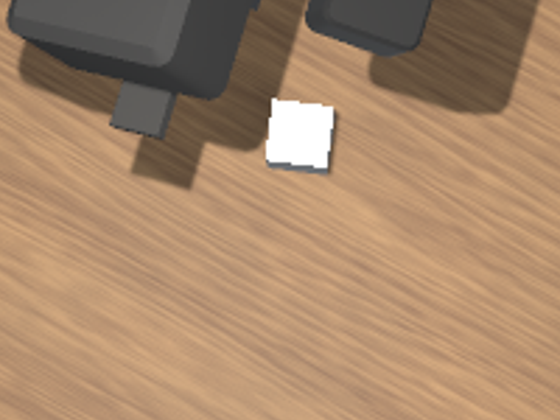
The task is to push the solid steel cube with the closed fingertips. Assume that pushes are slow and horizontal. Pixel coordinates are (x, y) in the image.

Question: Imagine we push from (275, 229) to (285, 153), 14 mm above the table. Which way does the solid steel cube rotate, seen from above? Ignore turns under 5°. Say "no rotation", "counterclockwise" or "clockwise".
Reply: clockwise
